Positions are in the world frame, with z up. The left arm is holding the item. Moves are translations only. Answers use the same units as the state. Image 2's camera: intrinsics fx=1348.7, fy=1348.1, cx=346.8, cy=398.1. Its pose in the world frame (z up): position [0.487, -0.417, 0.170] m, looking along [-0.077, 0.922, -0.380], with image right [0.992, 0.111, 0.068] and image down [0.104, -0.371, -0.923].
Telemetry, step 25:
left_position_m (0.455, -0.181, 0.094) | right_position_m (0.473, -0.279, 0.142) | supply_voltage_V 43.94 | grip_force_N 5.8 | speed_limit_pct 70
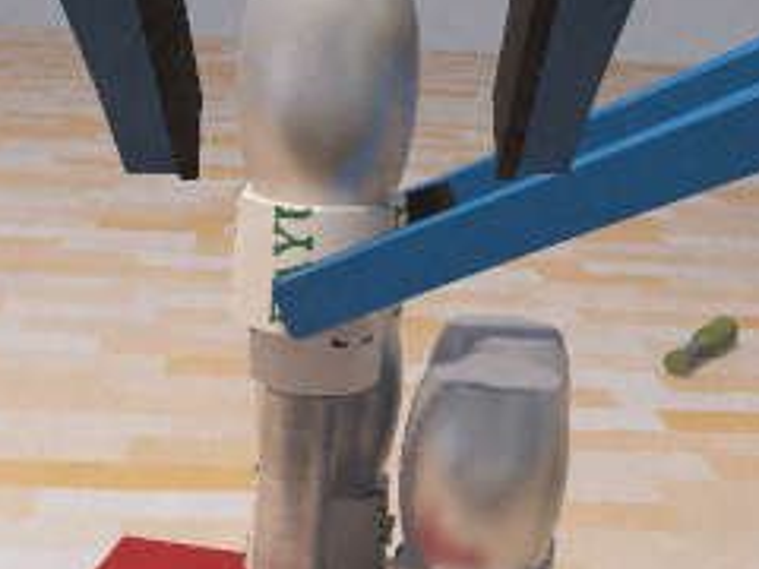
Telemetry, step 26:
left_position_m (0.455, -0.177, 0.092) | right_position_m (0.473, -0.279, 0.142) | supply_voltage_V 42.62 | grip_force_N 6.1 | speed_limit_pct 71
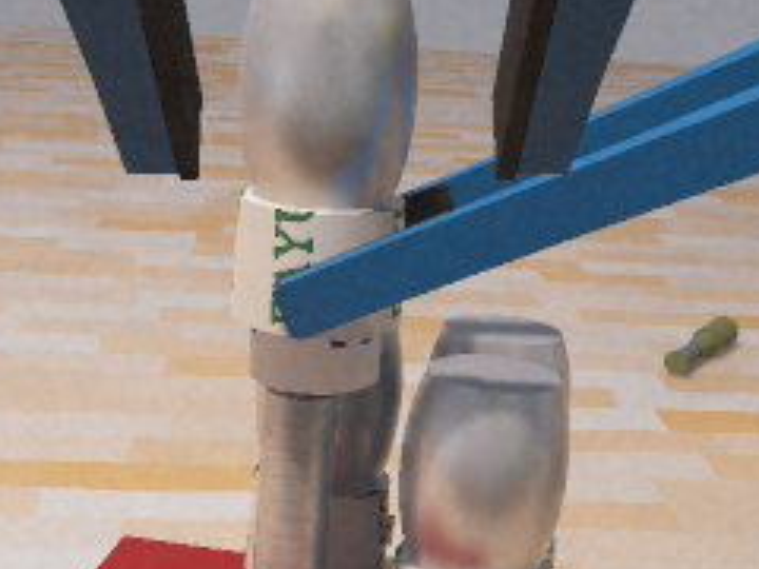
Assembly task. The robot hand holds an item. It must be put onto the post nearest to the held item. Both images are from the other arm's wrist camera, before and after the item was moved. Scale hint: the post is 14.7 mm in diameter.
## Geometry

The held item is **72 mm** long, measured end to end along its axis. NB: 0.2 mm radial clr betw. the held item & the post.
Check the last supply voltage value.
42.62 V
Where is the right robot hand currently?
(0.473, -0.279, 0.142)
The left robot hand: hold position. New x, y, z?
(0.455, -0.177, 0.092)
